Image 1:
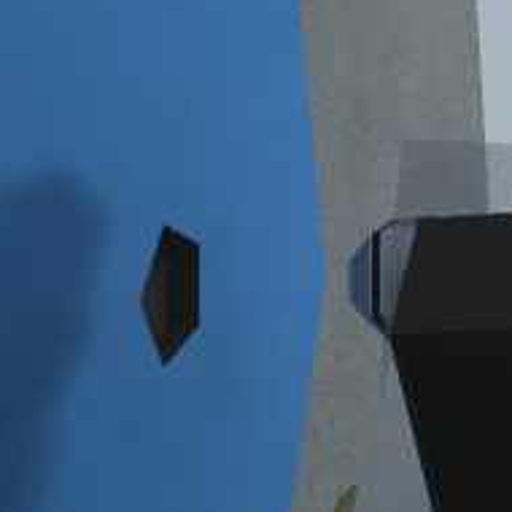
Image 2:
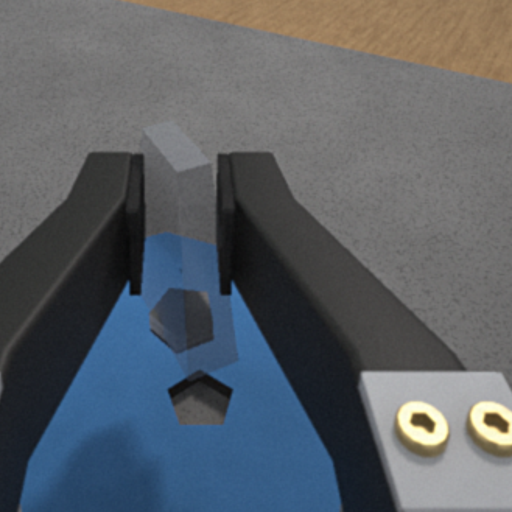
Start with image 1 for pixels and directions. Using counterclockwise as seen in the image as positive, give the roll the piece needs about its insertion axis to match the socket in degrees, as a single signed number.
-24
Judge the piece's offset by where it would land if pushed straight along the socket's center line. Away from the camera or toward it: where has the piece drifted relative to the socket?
Toward it
